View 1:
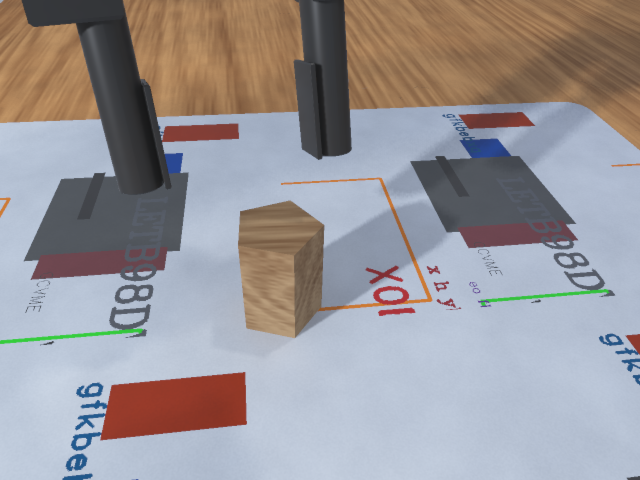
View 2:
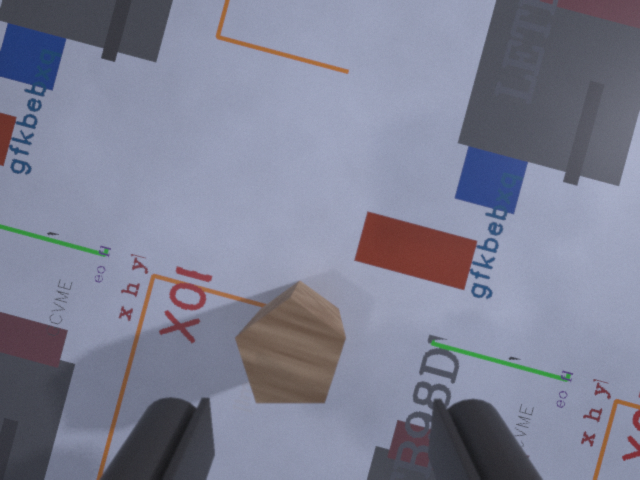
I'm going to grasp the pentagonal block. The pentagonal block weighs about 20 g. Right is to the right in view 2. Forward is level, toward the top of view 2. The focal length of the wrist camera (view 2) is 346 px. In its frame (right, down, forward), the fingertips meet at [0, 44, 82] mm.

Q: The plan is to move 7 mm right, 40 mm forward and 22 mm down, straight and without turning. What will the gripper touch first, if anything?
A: Nothing
